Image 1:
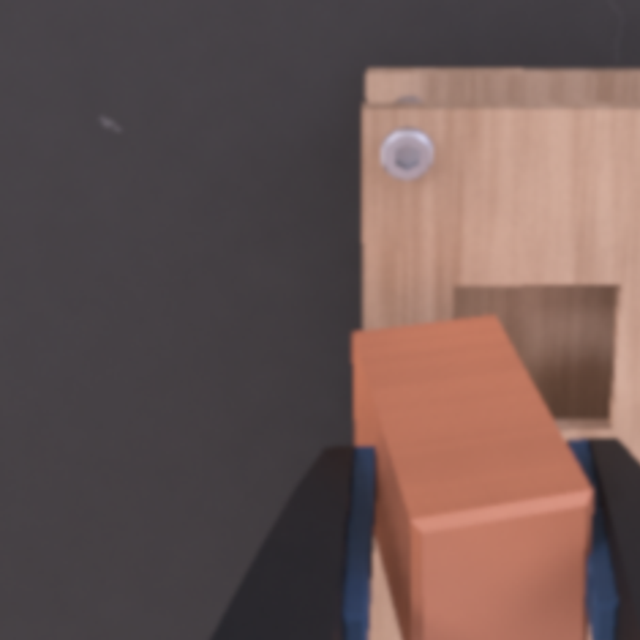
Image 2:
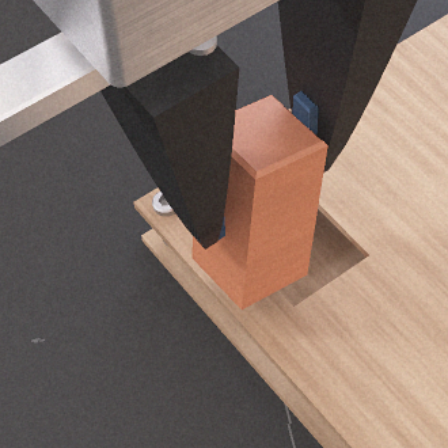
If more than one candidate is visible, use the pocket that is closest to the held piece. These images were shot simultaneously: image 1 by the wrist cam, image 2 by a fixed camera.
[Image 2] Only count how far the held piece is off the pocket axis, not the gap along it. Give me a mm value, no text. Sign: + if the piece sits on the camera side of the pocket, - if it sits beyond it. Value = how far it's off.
8
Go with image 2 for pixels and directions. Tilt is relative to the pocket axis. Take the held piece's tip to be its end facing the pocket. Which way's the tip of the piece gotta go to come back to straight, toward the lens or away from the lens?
Away
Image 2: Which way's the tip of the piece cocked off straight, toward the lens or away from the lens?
Toward
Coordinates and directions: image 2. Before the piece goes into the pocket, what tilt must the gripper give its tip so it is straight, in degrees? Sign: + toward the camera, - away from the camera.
-9°
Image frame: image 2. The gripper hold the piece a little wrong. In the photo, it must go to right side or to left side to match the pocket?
Right side
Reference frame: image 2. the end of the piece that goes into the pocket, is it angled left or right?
left
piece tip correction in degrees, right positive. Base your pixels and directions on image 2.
8
